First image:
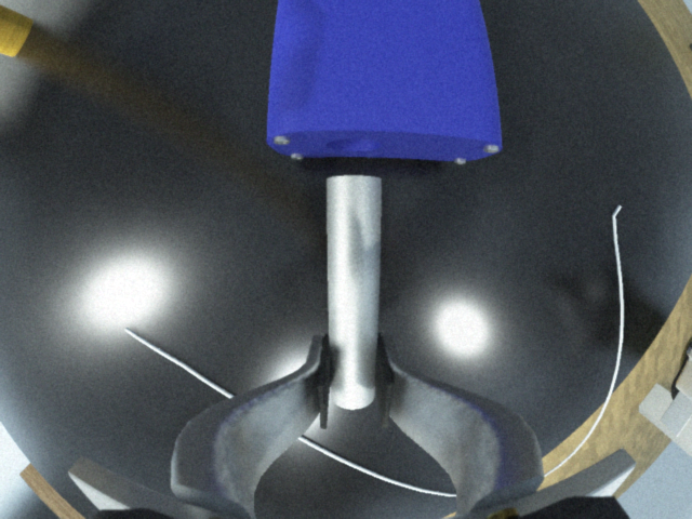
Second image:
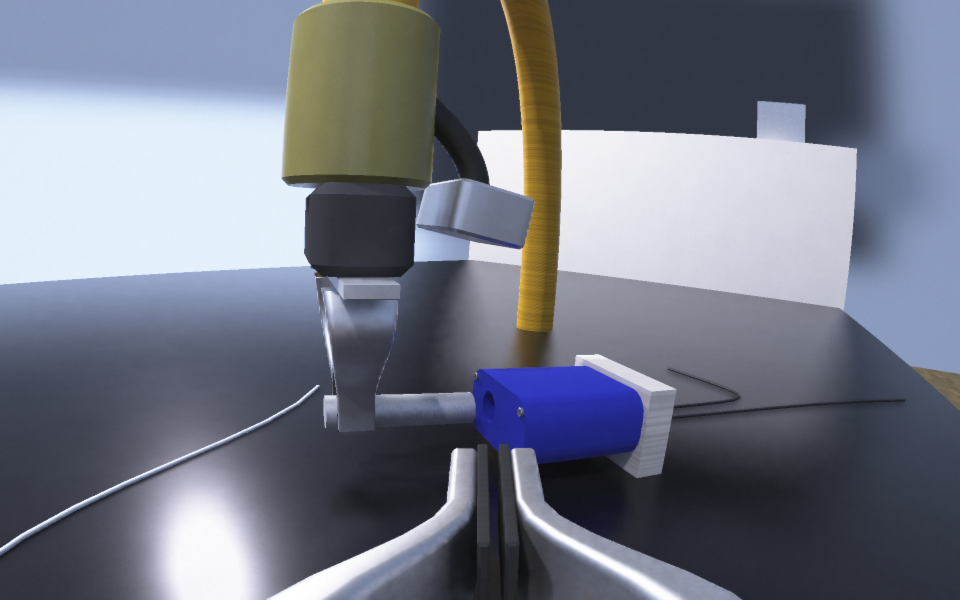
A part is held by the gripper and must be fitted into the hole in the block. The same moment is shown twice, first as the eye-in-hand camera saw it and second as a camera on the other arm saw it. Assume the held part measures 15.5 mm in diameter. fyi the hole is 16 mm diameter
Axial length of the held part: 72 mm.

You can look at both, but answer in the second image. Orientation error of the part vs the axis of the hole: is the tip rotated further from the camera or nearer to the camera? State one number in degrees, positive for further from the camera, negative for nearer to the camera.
0

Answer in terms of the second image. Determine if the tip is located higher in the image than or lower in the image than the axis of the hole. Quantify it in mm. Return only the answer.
higher, 0.1 mm

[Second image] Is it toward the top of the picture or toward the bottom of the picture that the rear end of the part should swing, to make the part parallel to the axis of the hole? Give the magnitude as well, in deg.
0 degrees
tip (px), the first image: [354, 178]
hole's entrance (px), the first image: [354, 145]
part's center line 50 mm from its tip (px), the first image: [353, 341]
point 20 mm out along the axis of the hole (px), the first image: [354, 213]
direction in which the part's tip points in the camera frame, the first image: [0.00, -0.98, -0.18]
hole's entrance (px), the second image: [488, 406]
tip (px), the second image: [470, 407]
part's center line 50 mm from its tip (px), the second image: [371, 411]
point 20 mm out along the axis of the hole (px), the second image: [451, 408]
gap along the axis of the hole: 10.0 mm
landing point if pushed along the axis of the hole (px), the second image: [488, 406]
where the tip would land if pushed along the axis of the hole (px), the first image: [354, 145]
